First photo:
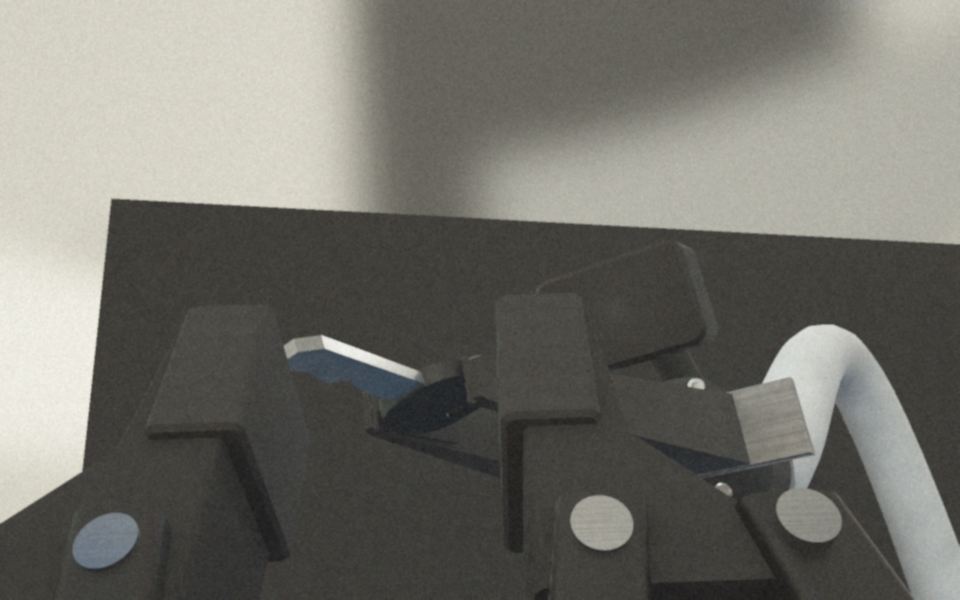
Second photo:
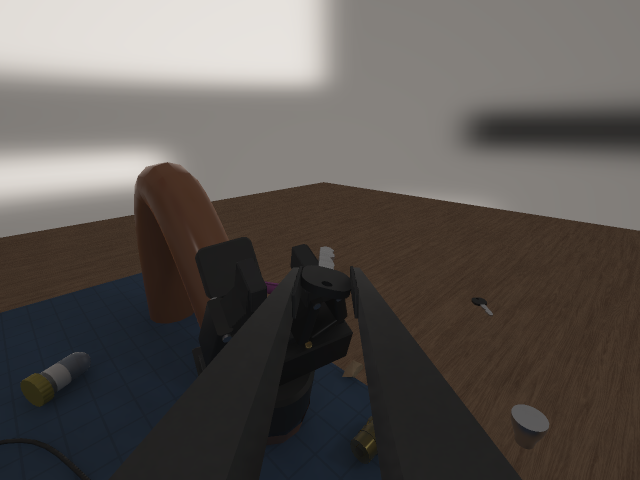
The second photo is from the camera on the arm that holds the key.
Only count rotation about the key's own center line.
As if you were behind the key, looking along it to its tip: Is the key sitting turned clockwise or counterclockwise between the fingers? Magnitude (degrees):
clockwise, 15°
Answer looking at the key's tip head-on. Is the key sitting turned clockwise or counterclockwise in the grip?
counterclockwise
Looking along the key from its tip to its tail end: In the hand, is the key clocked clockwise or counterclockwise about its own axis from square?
counterclockwise
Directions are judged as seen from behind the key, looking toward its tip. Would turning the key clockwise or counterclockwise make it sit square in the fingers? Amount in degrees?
counterclockwise, 15°
